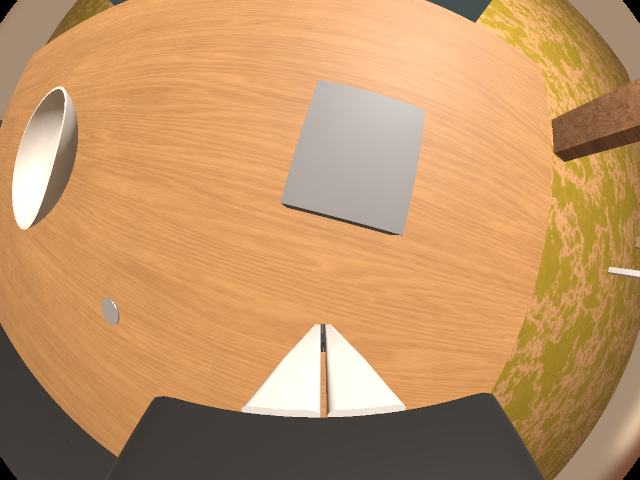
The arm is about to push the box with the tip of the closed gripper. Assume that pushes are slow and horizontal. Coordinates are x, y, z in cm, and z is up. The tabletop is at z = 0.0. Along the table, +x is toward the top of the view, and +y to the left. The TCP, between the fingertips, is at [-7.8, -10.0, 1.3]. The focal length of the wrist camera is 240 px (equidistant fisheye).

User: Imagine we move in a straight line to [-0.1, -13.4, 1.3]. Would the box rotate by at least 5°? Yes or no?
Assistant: Yes
